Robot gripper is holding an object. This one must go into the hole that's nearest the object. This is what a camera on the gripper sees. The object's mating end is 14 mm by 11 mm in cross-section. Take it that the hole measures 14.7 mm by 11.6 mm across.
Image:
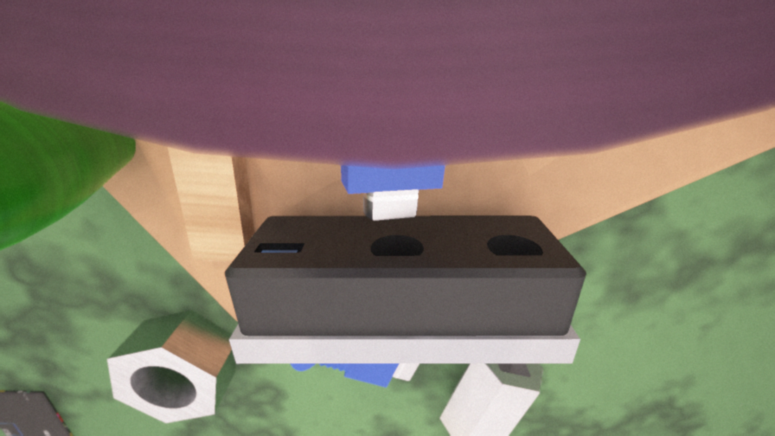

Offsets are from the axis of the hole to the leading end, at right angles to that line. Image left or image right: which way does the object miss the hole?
Image left
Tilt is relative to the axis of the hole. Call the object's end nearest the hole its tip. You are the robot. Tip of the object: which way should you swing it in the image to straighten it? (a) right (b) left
a
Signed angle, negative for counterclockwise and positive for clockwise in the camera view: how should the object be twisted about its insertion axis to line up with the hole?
18°
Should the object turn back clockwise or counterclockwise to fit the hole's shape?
clockwise
